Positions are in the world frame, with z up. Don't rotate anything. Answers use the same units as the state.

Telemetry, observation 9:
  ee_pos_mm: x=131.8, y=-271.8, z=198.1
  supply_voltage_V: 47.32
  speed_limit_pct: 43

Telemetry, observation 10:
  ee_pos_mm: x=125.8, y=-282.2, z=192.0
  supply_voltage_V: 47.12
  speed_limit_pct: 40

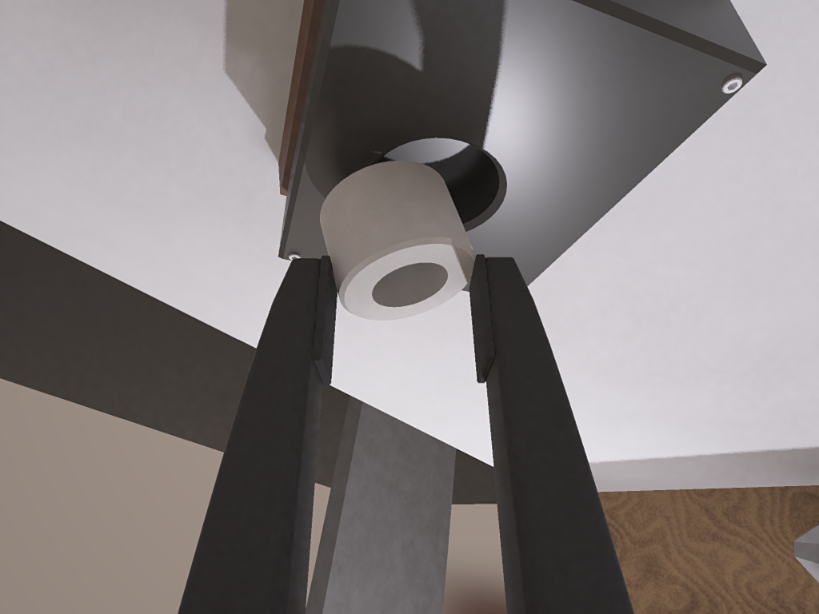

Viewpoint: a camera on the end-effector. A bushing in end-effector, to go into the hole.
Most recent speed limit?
40%
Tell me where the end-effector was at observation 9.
x=131.8, y=-271.8, z=198.1
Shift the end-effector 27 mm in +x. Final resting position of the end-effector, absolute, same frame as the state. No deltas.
x=152.8, y=-282.2, z=192.0
